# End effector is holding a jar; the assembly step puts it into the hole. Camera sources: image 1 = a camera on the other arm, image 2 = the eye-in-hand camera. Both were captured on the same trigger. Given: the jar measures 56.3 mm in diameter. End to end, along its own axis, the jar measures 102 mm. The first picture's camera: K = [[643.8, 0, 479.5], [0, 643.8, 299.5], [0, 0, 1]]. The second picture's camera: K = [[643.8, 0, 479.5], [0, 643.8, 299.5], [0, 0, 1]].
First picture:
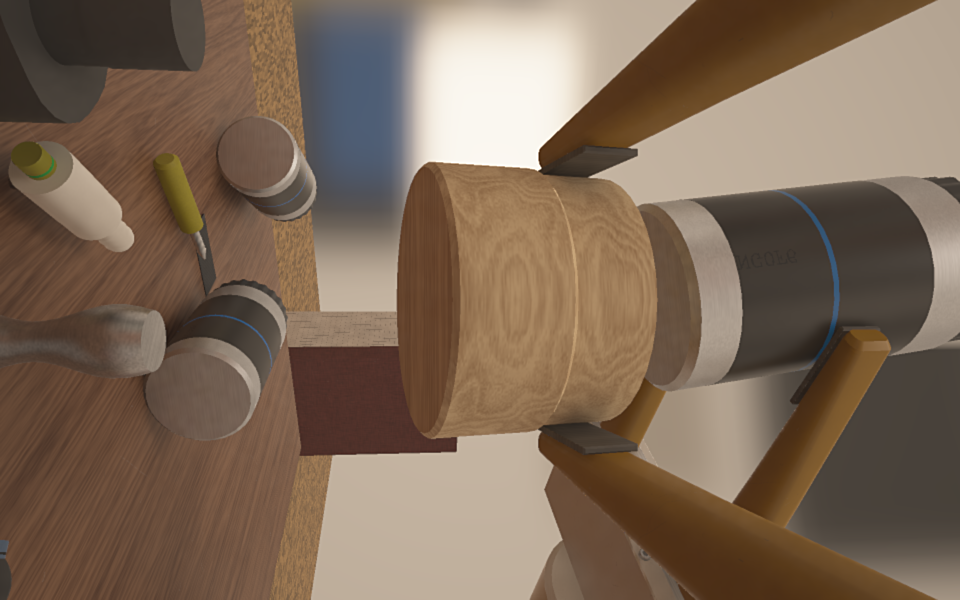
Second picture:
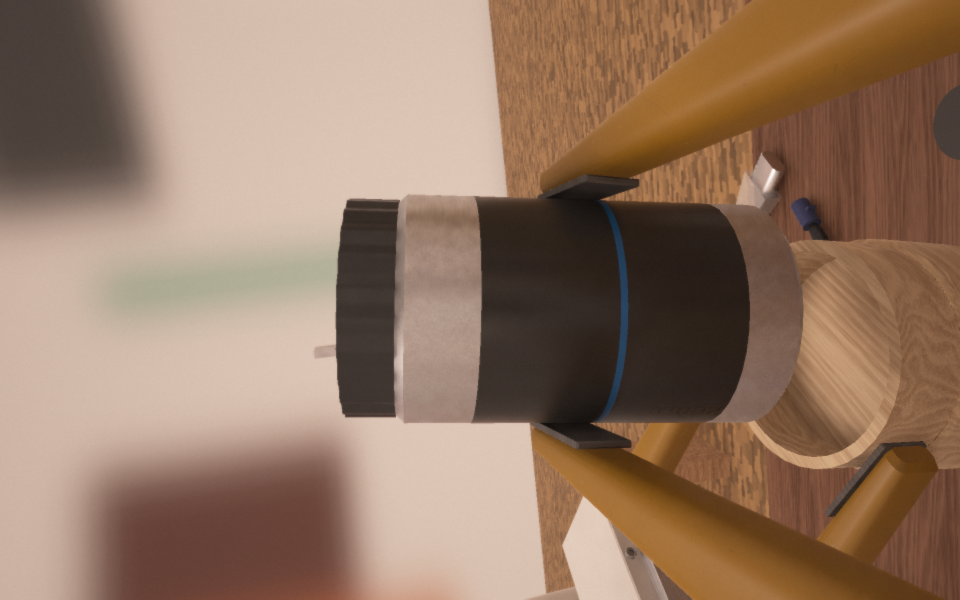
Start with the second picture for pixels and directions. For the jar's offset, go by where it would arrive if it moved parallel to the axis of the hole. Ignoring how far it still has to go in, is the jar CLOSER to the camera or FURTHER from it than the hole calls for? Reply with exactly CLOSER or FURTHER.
CLOSER
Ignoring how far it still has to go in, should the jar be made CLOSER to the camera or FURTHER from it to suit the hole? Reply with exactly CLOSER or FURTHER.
FURTHER
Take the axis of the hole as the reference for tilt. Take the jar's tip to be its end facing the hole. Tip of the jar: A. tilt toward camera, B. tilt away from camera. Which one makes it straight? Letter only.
B
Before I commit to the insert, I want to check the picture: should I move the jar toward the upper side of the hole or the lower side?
Move it toward the lower side in the picture.
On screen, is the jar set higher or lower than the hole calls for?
higher
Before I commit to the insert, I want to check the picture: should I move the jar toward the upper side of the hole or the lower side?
Move it toward the lower side in the picture.
